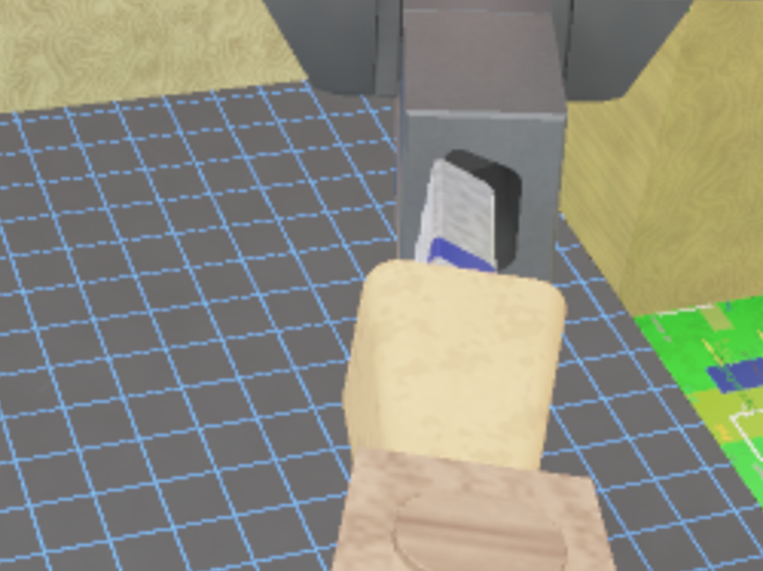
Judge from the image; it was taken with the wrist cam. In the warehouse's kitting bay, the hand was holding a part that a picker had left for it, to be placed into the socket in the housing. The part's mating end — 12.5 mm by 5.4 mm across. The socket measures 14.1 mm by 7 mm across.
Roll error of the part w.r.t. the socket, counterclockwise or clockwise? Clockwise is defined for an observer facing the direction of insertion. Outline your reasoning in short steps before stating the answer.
Across its tip, its midline runs from [423, 218] to [483, 227]
Matched to the socket, that would run from [423, 221] to [484, 224]
So it's rolled about 7° clockwise
Answer: clockwise
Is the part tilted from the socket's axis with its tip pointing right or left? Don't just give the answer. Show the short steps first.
Tip at [453, 222]
30 mm back along its center line: [451, 452]
If it were straight, that would be at [466, 447]
The difference has a component of 15.1 px left
At about 14.0 px/mm, that's 15.1 / 14.0 = 1.1 mm
Its tail end leans asin(1.1 / 30) = 2° that way, so its tip points right
Answer: right
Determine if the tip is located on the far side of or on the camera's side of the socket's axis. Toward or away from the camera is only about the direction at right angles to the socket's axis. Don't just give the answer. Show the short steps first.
Tip at [453, 222], socket at [479, 219]
Gap along the axis ≈ 5.9 mm
Pushed straight in, it lands at [451, 186]
Its miss has a component of 34.7 px towards the camera
Scale that way ≈ 9.74 px/mm
Offset = 34.7 / 9.74 = 3.6 mm
Answer: camera's side
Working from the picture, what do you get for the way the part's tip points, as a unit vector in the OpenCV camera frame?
[0.01, -0.58, 0.81]
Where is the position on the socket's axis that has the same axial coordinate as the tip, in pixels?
[482, 256]
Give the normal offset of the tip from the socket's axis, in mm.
4.2 mm
